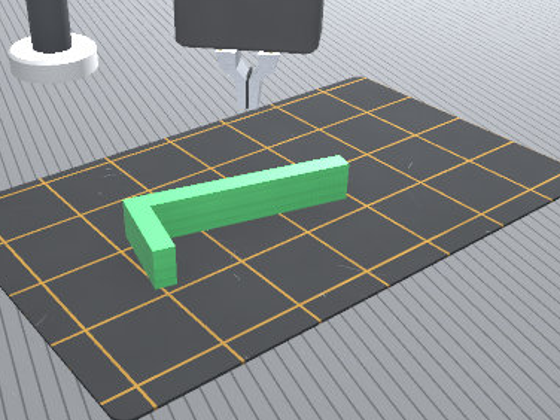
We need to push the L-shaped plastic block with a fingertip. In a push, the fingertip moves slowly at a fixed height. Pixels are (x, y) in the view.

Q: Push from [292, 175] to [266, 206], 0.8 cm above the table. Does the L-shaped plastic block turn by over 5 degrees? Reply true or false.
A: true
